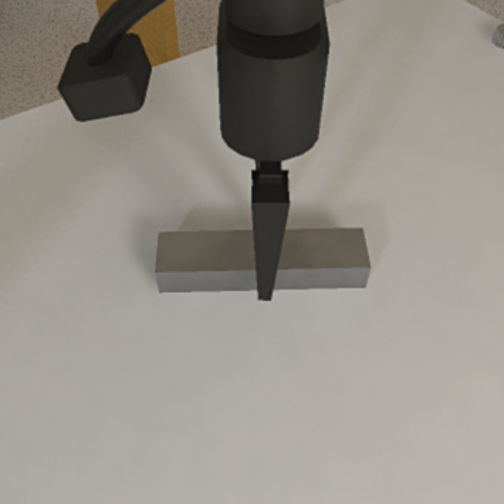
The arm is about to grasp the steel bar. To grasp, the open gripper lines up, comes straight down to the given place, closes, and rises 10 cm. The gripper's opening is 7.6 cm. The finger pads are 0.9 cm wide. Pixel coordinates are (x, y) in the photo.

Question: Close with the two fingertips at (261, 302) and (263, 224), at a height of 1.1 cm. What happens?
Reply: It's held firmly, and lifts cleanly.
